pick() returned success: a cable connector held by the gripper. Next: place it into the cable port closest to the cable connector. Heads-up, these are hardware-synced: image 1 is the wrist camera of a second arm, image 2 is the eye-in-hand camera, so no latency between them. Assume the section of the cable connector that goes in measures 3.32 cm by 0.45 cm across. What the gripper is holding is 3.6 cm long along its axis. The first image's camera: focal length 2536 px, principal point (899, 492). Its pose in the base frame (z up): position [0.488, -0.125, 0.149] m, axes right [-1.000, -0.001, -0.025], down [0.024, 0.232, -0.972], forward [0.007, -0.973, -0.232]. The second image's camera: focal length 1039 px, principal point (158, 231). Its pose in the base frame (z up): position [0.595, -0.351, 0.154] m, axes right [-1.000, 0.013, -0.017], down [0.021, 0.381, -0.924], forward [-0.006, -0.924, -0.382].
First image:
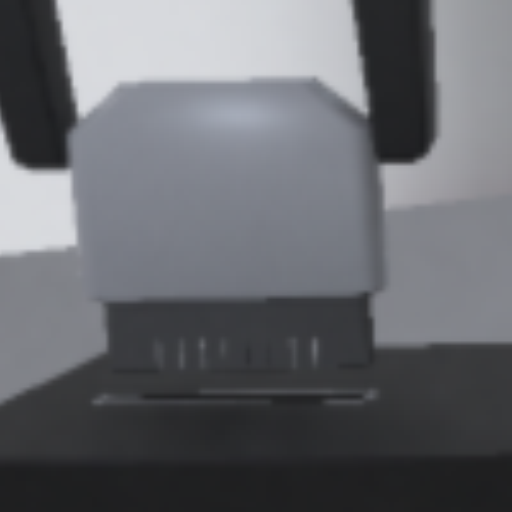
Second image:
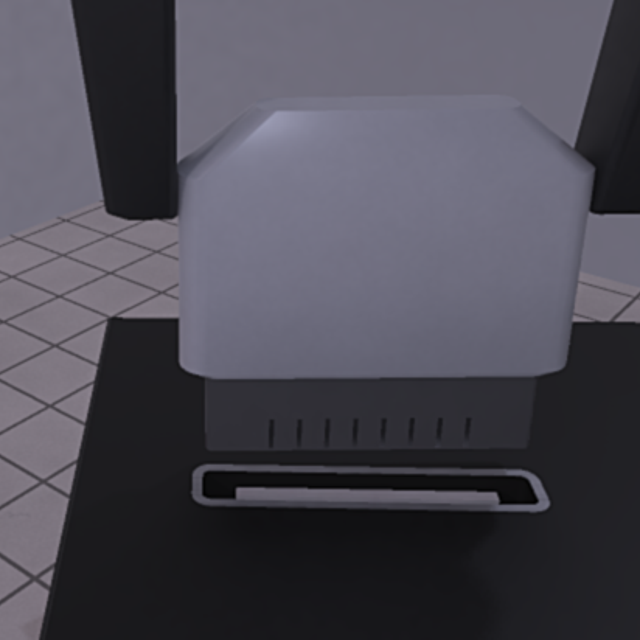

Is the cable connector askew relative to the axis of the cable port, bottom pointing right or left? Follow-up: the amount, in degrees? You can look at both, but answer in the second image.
0 deg
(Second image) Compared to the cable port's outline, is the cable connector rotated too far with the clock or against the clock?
against
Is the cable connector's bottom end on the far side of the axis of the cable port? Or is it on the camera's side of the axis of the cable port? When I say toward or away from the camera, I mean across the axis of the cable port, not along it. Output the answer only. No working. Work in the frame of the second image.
far side
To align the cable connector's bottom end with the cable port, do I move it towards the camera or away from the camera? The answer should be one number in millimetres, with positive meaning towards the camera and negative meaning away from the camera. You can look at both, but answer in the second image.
+4.0
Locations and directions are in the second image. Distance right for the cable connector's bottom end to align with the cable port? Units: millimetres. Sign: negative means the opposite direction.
+0.6
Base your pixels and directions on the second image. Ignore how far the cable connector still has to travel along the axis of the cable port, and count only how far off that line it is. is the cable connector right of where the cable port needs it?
no
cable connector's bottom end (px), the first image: (243, 368)
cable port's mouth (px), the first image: (234, 398)
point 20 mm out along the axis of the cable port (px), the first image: (220, 240)
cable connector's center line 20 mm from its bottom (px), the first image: (230, 211)
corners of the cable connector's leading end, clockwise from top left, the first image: (108, 373), (120, 367), (376, 362), (368, 368)
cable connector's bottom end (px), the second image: (364, 439)
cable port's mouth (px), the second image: (366, 487)
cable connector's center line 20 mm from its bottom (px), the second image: (375, 265)
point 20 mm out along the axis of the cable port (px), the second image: (379, 312)
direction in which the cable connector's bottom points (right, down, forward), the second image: [0.02, 0.92, 0.38]
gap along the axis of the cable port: 3.1 mm
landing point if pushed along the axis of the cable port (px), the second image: (362, 464)
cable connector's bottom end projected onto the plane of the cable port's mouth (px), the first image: (245, 391)
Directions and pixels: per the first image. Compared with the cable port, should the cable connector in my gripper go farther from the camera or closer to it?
It should go closer to the camera.
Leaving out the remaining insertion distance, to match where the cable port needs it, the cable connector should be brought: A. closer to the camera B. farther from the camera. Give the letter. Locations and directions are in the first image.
A
